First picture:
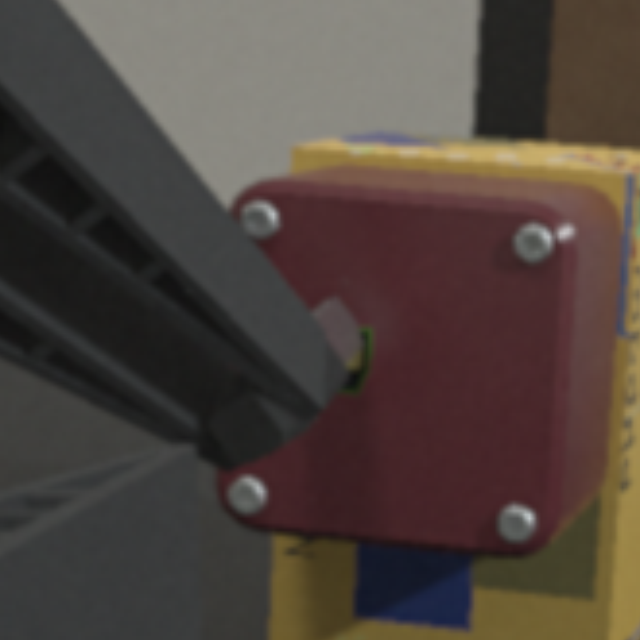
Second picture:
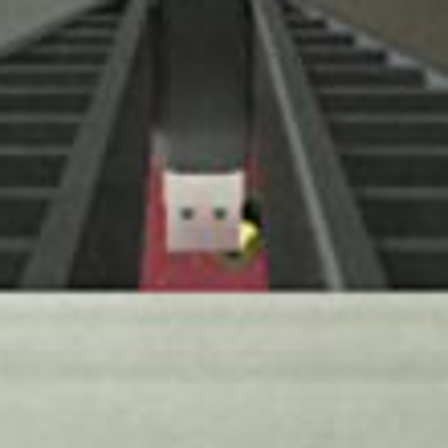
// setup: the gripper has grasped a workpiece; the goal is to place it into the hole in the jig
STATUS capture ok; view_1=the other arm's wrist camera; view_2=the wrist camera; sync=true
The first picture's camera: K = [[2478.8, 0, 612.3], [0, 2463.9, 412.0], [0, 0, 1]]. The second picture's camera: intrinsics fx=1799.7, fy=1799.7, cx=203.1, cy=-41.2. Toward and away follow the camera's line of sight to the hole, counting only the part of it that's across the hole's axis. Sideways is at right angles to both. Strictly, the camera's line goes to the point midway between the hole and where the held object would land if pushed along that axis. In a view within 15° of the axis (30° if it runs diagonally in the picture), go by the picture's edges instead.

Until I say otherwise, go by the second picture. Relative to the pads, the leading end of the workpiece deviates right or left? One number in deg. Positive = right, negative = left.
0
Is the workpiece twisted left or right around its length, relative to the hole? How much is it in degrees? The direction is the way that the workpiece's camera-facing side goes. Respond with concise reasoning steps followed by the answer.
Across its leading end, its midline runs from [167, 230] to [239, 230]
Matched to the hole, that would run from [175, 214] to [232, 245]
So it's rolled about 38° right
Answer: 38° right
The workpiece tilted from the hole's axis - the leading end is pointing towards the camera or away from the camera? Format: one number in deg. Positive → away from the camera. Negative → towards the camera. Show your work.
If it were straight, the workpiece would be seen about 38° from end-on
It's seen about 47° from end-on
Its back end leans 47 - 38 = 9° away from the camera, so its leading end points towards the camera
Answer: -9
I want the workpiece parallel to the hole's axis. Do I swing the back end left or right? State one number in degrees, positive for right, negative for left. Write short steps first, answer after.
Leading end at [203, 230]
30 mm back along its center line: [203, 8]
If it were straight, that would be at [163, 45]
The difference has a component of 47.0 px right
At about 10.03 px/mm, that's 47.0 / 10.03 = 4.7 mm
Its back end leans asin(4.7 / 30) = 9° that way, so its leading end points left
Answer: -9
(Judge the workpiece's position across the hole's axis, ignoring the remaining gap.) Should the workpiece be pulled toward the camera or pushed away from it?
pushed
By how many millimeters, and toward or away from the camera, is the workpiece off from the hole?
2.7 mm toward the camera.
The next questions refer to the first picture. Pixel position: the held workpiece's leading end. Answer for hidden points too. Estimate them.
[330, 332]
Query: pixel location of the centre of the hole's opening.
[335, 358]
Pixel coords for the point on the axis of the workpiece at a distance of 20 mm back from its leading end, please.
[283, 387]
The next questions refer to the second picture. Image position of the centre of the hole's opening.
[226, 219]
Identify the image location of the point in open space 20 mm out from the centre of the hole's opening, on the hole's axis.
[202, 101]
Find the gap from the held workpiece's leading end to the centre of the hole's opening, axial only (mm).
2.4
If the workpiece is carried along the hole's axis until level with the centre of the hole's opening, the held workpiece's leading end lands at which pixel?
[206, 243]
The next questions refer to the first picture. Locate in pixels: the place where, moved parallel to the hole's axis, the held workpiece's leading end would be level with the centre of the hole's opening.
[335, 330]
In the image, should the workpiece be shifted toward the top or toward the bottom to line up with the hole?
Toward the bottom
